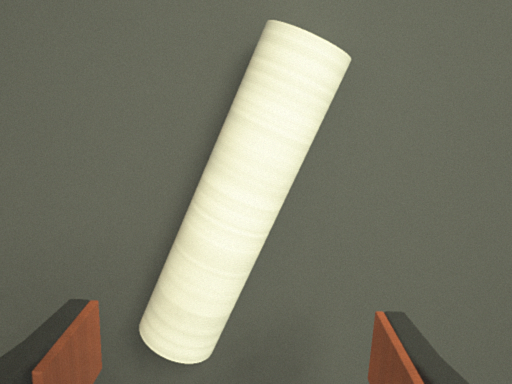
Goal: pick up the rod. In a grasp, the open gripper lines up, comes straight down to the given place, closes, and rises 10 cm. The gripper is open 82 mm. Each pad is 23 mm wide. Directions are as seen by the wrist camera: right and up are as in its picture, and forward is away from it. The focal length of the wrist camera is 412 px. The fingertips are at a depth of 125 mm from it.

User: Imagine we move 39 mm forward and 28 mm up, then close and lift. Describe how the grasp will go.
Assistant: It's held firmly, and lifts cleanly.

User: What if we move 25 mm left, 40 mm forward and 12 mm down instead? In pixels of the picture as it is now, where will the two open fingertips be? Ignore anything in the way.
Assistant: (75, 331) and (280, 339)

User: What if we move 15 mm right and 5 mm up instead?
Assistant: (150, 319) and (420, 329)

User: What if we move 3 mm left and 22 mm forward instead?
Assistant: (115, 313) and (345, 322)

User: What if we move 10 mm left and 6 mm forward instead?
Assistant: (77, 328) and (335, 338)
